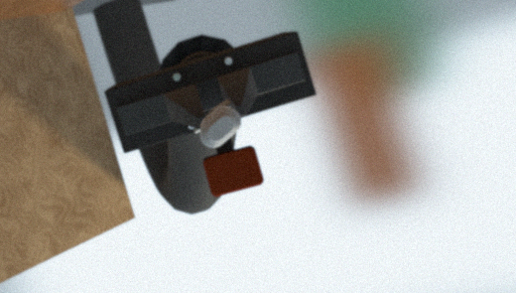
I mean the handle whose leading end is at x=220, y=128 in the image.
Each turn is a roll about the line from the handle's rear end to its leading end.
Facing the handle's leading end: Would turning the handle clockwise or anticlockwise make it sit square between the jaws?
clockwise
